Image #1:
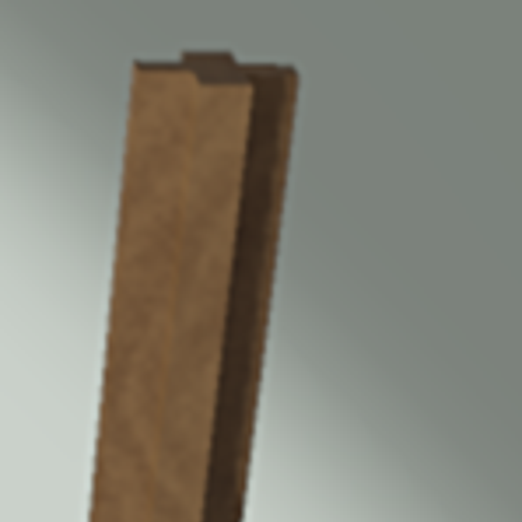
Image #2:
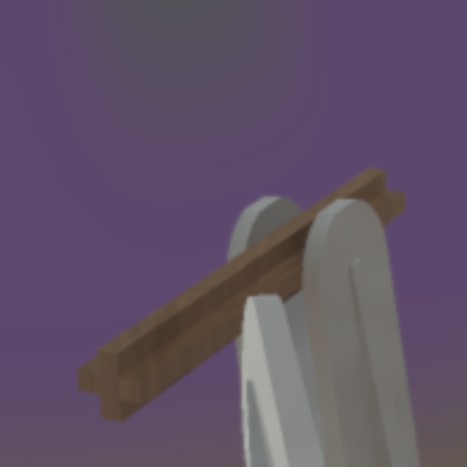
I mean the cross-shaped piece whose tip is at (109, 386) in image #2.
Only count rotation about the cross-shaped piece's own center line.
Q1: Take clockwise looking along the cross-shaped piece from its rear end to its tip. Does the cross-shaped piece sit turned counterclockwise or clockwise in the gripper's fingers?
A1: Counterclockwise
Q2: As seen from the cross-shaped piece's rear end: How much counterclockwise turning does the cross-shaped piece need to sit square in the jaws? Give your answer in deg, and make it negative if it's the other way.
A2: -6.4
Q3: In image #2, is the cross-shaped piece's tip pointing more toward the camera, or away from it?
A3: Toward
